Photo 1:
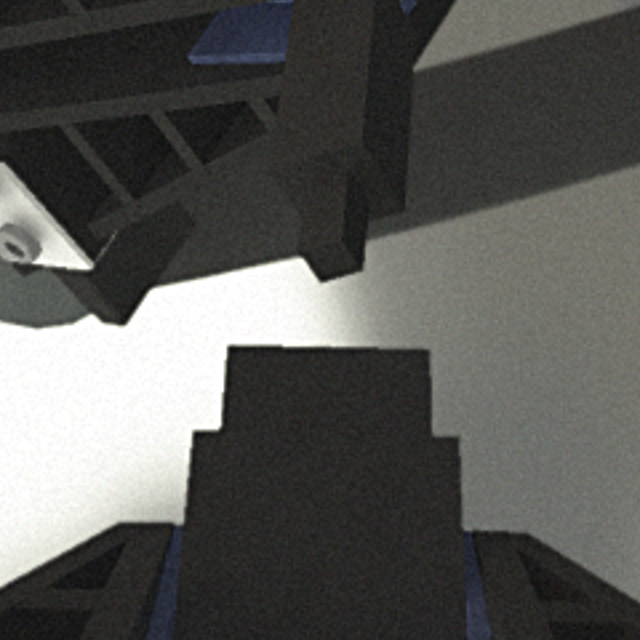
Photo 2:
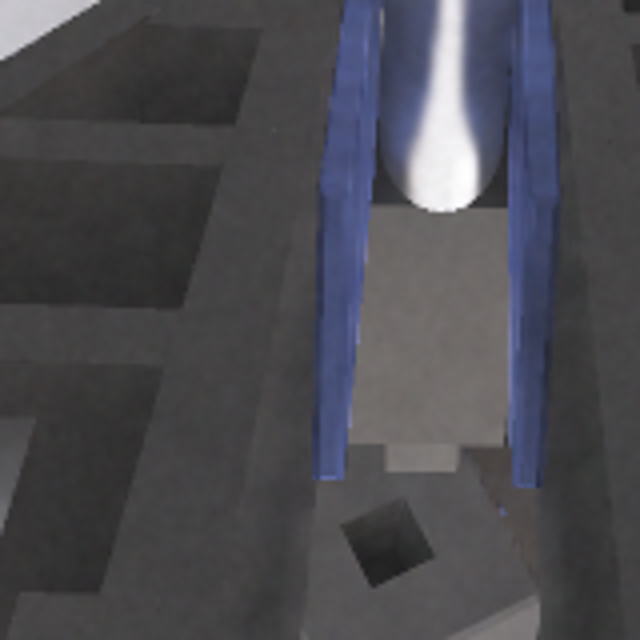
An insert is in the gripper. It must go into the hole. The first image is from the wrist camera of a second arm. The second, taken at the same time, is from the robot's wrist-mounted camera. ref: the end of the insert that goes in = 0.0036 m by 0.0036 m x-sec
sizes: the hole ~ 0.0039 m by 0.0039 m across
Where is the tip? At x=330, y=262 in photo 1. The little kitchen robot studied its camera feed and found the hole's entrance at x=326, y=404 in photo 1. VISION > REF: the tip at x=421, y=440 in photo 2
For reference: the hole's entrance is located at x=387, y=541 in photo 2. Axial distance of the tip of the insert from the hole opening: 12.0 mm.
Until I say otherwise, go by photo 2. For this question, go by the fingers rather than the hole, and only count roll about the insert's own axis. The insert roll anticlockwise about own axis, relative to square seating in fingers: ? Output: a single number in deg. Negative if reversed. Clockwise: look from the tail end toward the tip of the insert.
2
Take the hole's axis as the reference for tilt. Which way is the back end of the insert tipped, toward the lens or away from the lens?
Away from the lens
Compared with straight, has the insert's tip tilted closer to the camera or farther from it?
Closer to the camera.
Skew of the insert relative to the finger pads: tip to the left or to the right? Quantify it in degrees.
left, 1°
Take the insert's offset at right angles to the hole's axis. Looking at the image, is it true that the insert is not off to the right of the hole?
No
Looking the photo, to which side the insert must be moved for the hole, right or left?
Left
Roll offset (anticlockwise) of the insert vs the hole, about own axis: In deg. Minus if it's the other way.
-28
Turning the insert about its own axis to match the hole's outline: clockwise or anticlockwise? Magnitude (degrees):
anticlockwise, 28°
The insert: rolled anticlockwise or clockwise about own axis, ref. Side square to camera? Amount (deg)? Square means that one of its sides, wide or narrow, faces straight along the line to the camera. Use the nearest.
anticlockwise, 3°
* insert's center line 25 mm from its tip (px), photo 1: x=352, y=42
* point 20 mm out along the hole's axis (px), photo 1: x=332, y=193
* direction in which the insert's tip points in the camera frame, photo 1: [-0.07, 0.79, -0.61]
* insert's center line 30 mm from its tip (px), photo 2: x=442, y=108
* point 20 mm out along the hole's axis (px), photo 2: x=414, y=379
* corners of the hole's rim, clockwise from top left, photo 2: x=340, y=525, x=403, y=495, x=435, y=557, x=371, y=588
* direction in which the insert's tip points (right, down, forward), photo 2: [-0.06, 0.67, 0.74]
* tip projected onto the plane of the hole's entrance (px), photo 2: x=404, y=533
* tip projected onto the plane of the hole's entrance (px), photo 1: x=327, y=395
